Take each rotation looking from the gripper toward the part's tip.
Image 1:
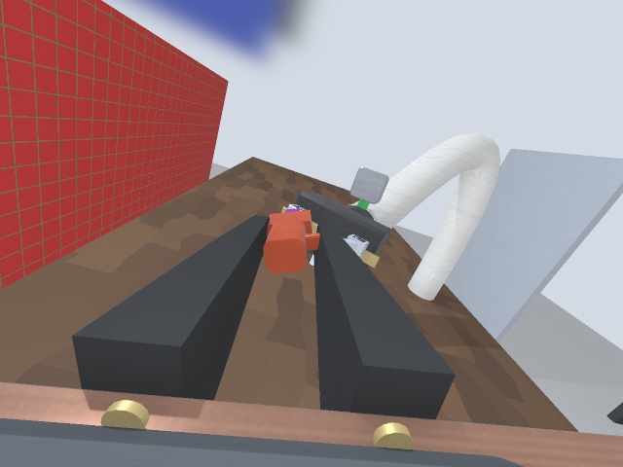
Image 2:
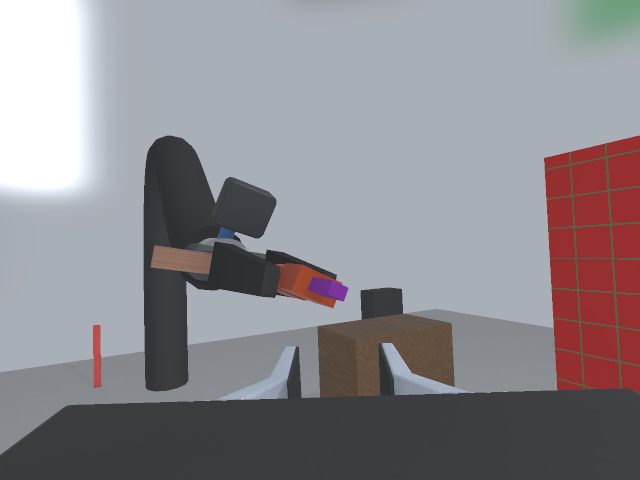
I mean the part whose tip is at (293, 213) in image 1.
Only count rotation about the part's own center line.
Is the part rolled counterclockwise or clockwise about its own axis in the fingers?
counterclockwise

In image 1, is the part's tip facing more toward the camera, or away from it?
away

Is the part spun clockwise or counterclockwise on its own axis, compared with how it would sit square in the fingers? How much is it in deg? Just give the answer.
15° counterclockwise
